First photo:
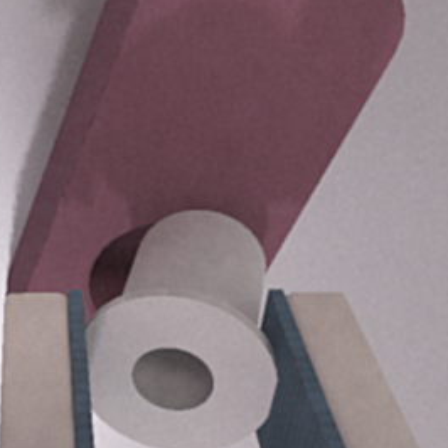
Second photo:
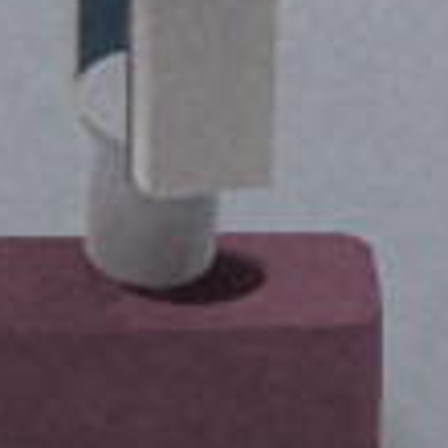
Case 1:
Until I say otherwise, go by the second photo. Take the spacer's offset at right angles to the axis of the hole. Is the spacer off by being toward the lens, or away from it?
Away from the lens, 5.3 mm.

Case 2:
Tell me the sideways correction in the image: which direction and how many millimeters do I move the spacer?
Right, 7.9 mm

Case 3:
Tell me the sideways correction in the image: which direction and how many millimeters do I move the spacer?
Right, 7.9 mm

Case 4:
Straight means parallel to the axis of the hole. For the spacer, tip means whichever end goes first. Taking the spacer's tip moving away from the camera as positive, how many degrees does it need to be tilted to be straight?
-15.1°

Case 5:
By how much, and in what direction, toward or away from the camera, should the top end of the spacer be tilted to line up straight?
15.1° away from the camera

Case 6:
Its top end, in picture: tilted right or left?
right

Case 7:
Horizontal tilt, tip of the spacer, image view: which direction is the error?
Left
